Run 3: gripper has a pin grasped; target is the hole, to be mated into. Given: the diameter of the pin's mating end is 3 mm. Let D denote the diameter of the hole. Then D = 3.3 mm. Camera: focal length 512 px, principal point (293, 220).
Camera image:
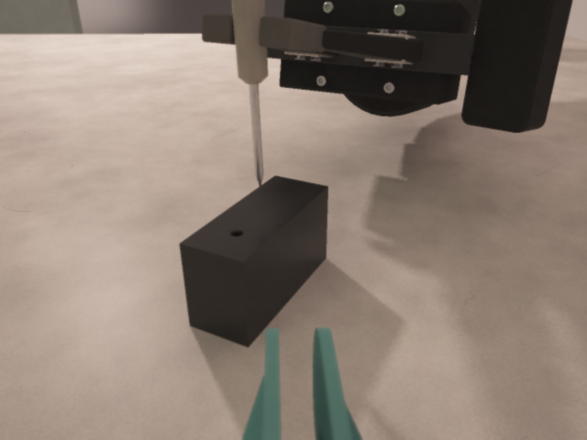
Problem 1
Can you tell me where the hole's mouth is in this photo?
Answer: (236, 233)

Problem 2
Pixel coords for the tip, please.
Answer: (260, 186)

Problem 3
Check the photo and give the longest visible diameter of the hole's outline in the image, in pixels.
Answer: 10

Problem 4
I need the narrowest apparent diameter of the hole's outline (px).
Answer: 5

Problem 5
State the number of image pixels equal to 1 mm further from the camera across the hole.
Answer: 1.5

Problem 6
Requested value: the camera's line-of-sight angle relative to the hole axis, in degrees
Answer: 61

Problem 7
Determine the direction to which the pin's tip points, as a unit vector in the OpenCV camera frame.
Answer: [0.02, 0.86, 0.50]

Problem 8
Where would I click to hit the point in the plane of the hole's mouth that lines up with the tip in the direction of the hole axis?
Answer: (260, 208)

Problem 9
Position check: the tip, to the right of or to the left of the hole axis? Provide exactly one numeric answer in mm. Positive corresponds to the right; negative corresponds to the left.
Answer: 8.5

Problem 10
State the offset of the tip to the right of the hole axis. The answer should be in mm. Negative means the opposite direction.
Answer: 8.5

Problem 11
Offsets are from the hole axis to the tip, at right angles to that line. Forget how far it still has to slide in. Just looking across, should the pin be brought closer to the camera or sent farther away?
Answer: closer

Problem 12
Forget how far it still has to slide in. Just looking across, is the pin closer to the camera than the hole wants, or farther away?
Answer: farther away

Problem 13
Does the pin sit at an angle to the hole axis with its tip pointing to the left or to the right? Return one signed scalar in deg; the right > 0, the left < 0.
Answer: 1
